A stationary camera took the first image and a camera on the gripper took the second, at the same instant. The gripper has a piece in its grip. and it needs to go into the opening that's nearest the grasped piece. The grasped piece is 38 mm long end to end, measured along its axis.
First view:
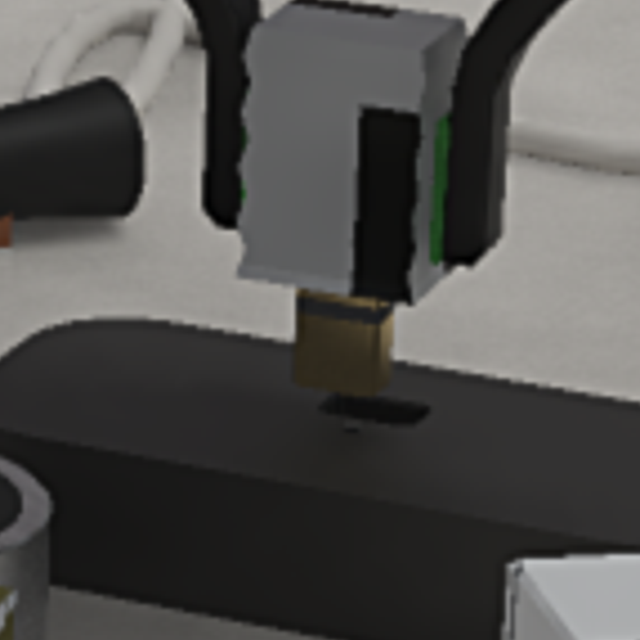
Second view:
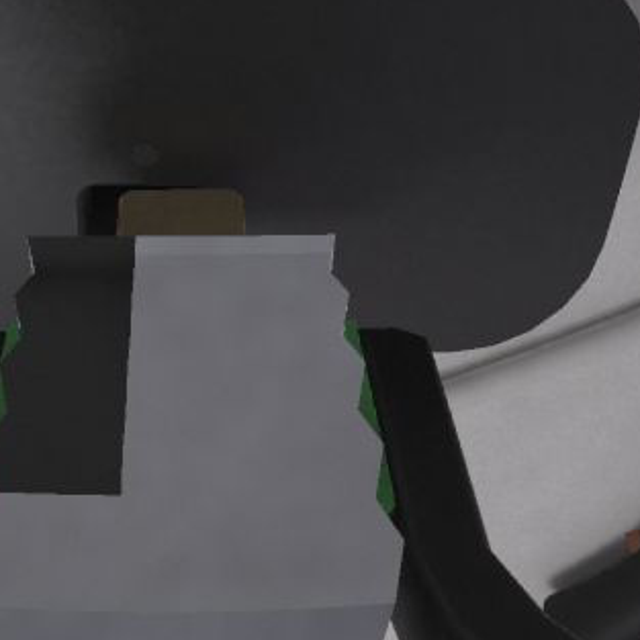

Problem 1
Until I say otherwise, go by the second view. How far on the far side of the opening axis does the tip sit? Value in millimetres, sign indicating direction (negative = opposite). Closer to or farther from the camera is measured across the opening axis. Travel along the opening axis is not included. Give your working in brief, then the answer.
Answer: The second view: tip at x=181, y=218, opening at x=145, y=222
The first view: tip at x=341, y=383, opening at x=374, y=408
Let g be the gap along the axis, d the offset away from the second view's camera, and s the offset to the right in the second view
s ≈ 2.8 mm
In the second view it looks -0.4 mm out along the axis: 0.57 g + 0.82 d - 0.03 s = -0.4
In the first view it looks 2.4 mm out along the axis: 0.94 g + 0.33 d + 0.12 s = 2.4
Solving: g = 3.1 mm, d = -2.5 mm
So: -2.5
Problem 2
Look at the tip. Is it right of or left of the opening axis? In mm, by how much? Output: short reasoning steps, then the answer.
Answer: Tip at x=181, y=218, opening at x=145, y=222
Gap along the axis ≈ 3.0 mm
Pushed straight in, it lands at x=181, y=196
Its miss has a component of 35.2 px right
Scale that way ≈ 12.53 px/mm
Offset = 35.2 / 12.53 = 2.8 mm
So: Right, 2.8 mm
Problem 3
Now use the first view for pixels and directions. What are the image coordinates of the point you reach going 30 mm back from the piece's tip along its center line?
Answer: x=355, y=101
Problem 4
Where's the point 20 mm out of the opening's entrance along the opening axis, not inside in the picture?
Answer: x=384, y=222
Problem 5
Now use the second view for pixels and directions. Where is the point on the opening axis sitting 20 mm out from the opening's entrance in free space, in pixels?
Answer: x=136, y=400
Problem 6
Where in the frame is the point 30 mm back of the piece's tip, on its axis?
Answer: x=183, y=543
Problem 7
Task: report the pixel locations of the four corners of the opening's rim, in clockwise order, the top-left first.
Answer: x=81, y=187, x=209, y=189, x=206, y=254, x=84, y=252
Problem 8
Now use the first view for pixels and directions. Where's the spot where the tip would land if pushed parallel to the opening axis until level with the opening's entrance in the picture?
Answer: x=340, y=411
